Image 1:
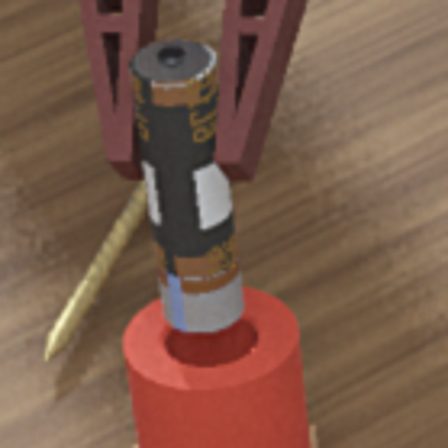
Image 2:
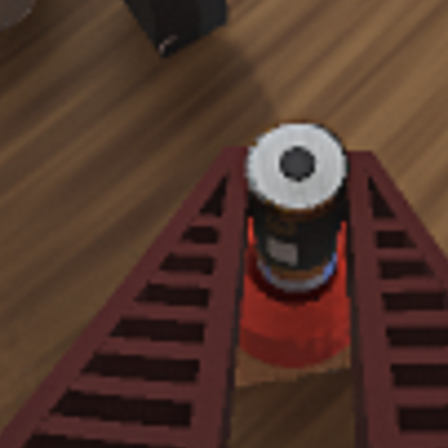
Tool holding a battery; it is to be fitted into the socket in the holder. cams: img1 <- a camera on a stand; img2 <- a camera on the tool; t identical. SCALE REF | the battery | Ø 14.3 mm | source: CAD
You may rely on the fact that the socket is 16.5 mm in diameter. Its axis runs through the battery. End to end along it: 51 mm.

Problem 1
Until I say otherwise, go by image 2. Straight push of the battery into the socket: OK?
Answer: Yes. It's lined up and straight, so push it straight in.

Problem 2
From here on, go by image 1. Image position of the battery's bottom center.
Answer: [204, 310]

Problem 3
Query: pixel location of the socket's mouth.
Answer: [210, 336]

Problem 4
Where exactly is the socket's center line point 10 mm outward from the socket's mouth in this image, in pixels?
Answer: [204, 289]

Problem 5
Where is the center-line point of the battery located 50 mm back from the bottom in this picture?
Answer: [171, 60]

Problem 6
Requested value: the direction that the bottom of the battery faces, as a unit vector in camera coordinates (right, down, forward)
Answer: [0.05, 0.70, 0.72]

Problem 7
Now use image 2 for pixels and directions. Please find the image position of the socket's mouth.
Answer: [292, 262]

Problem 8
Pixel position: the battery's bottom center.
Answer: [296, 255]

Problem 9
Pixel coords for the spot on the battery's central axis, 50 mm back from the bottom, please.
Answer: [297, 165]

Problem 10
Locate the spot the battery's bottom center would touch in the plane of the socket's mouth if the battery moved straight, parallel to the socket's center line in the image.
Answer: [296, 262]

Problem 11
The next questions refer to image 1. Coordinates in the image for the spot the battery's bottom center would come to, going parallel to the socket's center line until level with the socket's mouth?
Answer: [207, 336]
